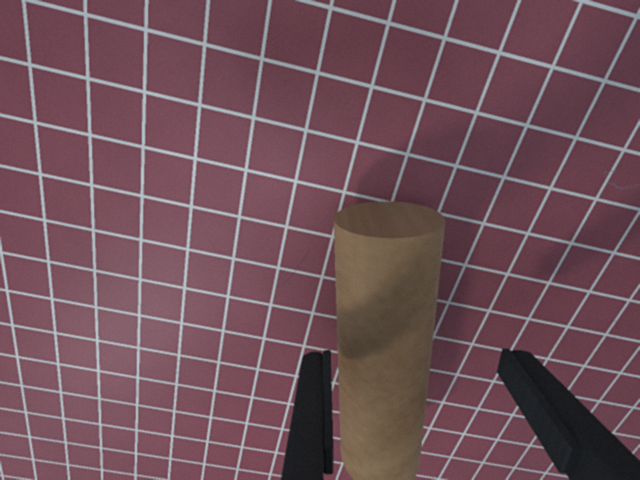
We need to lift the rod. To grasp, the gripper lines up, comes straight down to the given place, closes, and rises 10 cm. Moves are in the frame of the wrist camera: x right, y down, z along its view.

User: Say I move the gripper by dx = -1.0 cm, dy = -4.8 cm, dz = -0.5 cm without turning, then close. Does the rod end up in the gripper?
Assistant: No

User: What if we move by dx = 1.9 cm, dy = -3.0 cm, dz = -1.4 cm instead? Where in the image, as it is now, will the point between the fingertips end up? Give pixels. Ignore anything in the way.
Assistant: (504, 260)

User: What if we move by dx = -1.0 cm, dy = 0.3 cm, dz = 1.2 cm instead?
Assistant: (374, 356)

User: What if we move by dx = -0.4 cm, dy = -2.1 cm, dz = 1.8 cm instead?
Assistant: (389, 283)

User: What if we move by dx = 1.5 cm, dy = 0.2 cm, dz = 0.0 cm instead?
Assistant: (464, 367)
